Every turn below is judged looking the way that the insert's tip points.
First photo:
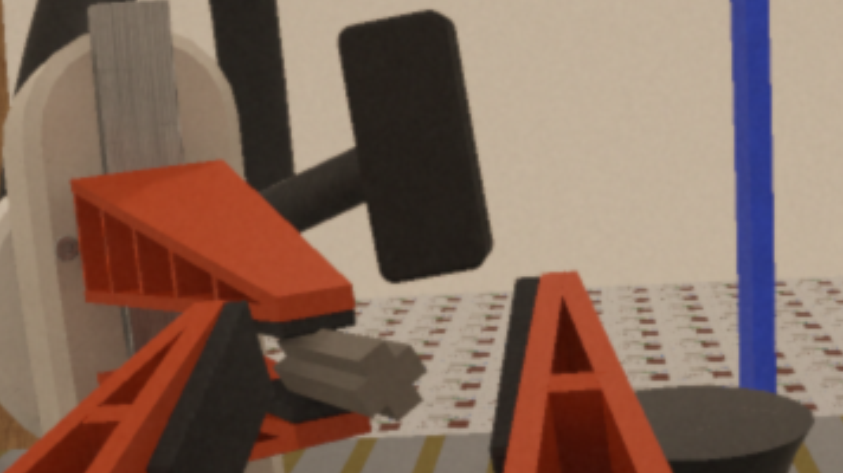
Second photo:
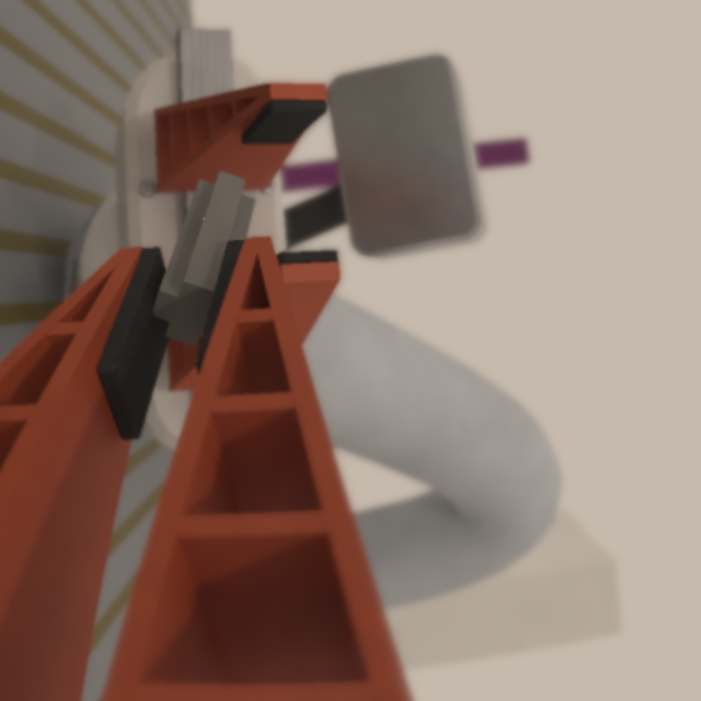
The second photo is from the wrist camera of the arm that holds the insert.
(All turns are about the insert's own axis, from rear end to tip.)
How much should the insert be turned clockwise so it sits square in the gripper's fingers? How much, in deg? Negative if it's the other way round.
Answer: -27
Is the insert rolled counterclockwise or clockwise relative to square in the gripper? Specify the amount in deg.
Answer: 27° clockwise
